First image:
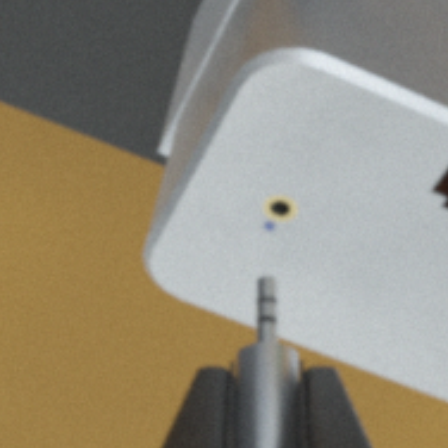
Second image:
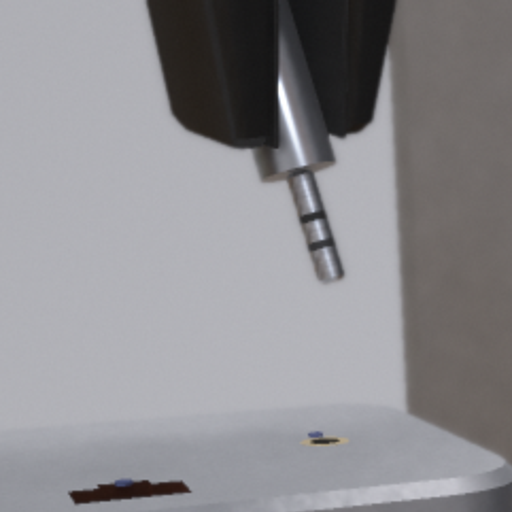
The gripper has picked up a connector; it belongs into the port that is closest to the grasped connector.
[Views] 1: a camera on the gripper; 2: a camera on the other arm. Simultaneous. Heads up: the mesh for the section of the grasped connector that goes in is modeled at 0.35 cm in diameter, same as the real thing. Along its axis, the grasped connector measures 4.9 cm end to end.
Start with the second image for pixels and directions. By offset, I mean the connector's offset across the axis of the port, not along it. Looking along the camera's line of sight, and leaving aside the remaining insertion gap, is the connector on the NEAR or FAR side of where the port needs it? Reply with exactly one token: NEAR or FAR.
NEAR
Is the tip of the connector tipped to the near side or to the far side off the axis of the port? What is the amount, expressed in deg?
Near side, 7°
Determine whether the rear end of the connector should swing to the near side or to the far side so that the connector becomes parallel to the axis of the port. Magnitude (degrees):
Near side, 7°
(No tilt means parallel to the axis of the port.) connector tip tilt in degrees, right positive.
14
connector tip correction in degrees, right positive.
-14
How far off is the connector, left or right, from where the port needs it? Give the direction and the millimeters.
2.2 mm right
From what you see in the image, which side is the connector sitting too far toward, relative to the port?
The right
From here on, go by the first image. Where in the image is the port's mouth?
[280, 208]
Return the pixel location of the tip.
[266, 278]
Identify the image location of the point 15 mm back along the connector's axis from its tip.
[266, 362]
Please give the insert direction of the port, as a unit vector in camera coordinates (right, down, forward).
[0.19, -0.68, 0.70]
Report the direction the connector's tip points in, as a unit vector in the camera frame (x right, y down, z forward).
[0.06, -0.84, 0.53]
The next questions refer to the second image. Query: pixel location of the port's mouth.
[324, 441]
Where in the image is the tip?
[332, 282]
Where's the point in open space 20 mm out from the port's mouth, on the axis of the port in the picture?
[315, 286]
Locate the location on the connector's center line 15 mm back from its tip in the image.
[296, 164]
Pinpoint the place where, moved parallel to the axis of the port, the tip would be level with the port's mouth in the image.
[342, 444]
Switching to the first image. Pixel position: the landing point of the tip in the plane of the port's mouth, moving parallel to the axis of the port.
[279, 194]
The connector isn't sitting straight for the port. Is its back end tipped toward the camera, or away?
Away
